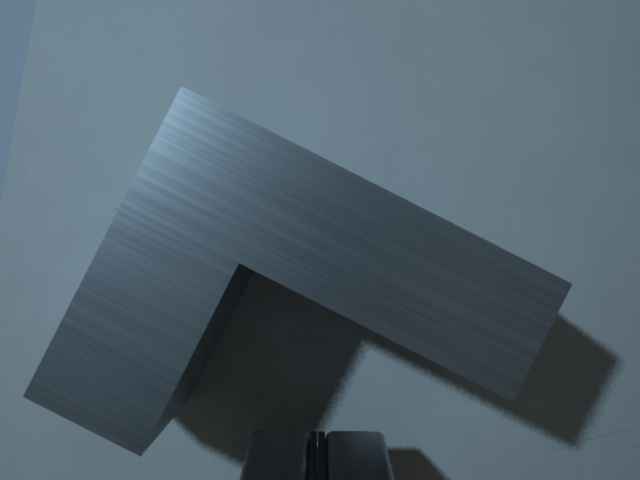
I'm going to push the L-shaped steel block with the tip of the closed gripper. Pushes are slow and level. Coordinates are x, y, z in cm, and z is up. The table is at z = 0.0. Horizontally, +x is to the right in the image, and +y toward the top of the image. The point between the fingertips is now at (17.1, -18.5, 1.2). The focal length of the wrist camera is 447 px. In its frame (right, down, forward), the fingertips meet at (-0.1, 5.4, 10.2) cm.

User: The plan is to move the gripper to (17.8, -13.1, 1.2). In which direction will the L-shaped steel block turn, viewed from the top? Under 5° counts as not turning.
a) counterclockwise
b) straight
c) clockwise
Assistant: a

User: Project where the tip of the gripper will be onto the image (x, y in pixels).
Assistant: (345, 237)

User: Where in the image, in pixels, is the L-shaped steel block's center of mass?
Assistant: (282, 267)

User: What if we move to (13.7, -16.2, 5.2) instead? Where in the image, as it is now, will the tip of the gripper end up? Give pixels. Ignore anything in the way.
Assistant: (69, 458)

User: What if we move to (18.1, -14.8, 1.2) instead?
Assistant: (361, 315)

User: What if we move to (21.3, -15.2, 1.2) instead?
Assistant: (500, 330)
